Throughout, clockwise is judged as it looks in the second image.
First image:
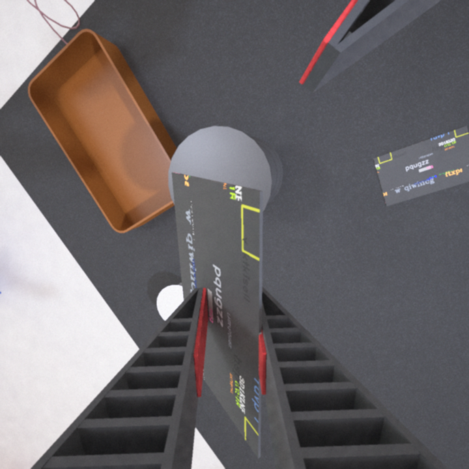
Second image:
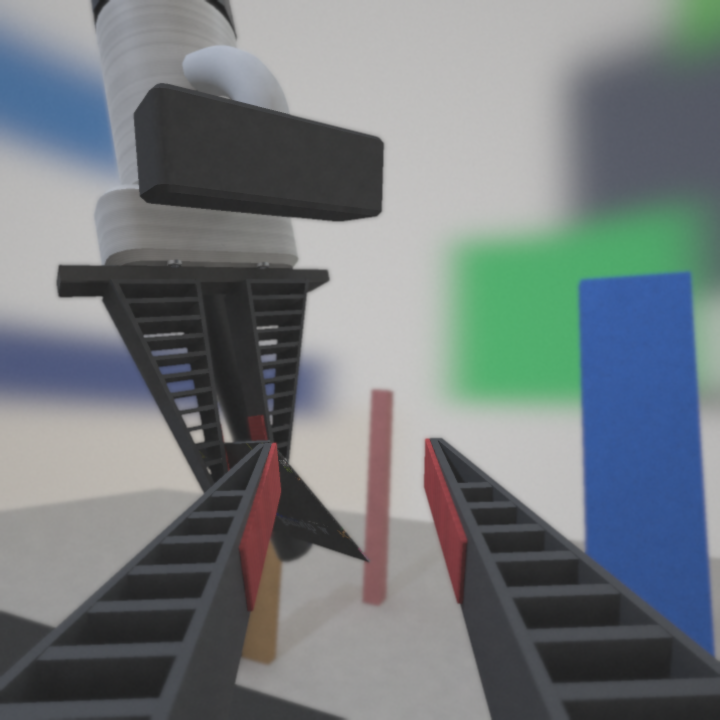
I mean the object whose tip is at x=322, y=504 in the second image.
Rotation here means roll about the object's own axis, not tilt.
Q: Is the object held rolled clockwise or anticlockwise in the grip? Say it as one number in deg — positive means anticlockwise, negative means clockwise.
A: 31
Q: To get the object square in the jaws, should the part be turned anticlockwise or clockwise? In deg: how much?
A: Clockwise, 31 degrees
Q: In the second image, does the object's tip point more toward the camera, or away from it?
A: Toward
